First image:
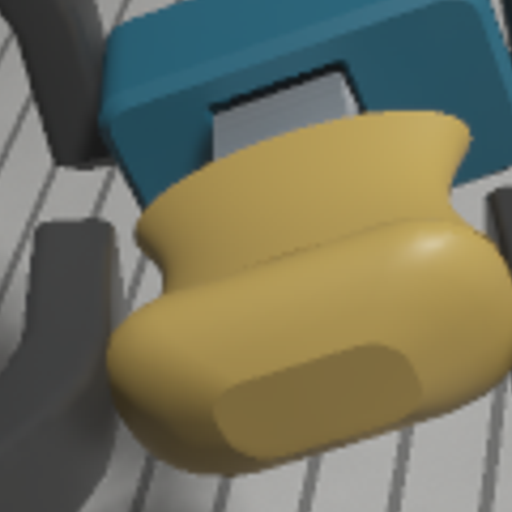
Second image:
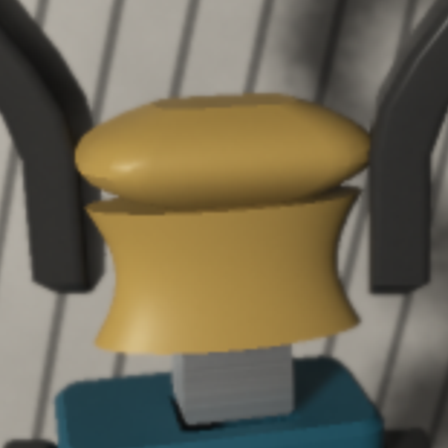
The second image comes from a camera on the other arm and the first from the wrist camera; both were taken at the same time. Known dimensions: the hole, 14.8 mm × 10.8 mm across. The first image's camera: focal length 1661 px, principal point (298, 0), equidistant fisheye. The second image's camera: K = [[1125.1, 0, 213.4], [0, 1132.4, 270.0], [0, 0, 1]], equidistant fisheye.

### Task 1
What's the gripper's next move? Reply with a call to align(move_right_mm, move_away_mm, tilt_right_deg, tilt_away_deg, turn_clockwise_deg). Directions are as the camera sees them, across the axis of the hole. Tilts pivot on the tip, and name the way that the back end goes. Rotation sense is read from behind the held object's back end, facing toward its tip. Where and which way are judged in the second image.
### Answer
align(0.2, 0.0, -1, -1, 1)

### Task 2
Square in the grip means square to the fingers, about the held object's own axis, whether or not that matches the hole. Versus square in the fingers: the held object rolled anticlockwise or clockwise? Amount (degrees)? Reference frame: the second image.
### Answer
18° anticlockwise

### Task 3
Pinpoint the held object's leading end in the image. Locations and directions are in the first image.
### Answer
(294, 128)

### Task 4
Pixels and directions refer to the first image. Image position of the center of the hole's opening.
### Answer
(292, 126)

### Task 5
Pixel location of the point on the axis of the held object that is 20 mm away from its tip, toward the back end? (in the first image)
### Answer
(304, 249)

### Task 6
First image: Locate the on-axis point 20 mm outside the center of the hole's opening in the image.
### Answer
(304, 243)

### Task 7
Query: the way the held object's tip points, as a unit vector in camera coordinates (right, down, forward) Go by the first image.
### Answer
[-0.05, -0.52, 0.86]

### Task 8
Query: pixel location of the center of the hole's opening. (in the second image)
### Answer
(232, 407)

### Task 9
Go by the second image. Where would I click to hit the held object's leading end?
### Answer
(231, 404)

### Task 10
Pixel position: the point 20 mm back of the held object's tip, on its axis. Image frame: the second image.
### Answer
(228, 261)

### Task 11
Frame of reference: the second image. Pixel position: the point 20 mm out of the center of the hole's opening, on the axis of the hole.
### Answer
(227, 265)

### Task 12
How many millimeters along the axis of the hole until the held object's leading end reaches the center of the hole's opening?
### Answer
0.4 mm

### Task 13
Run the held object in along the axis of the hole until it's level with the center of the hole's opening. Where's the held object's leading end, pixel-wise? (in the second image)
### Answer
(231, 407)

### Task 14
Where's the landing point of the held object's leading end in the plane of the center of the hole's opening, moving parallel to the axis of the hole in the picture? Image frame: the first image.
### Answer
(293, 126)

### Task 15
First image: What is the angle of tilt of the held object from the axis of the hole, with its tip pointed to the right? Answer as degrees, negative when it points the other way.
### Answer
1

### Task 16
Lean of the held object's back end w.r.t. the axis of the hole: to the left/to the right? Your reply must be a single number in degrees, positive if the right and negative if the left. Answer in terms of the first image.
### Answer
-1
